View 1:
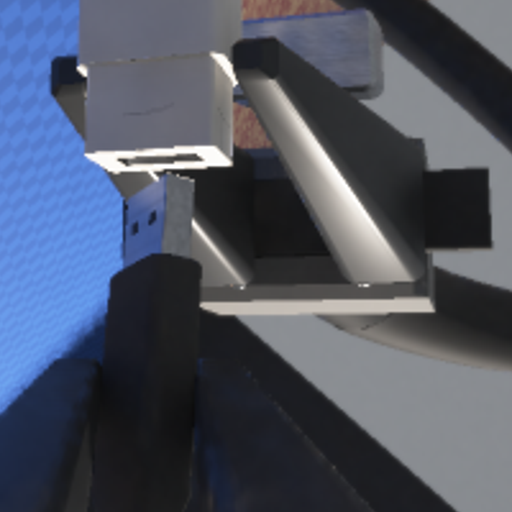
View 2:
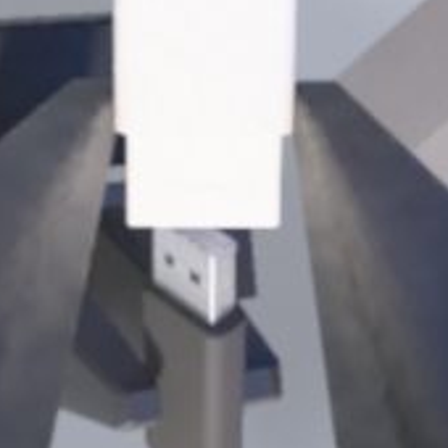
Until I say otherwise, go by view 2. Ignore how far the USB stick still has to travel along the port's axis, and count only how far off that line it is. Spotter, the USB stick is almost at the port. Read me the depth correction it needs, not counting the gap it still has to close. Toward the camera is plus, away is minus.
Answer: +3.9 mm
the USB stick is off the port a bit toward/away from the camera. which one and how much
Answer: away, 3.9 mm
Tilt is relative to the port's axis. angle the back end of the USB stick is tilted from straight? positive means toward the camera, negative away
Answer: -10°
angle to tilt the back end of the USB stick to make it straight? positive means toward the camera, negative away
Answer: +10°
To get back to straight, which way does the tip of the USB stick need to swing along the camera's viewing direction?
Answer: Away from the camera
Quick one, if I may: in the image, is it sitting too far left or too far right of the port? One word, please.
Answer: left
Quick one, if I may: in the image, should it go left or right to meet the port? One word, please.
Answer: right
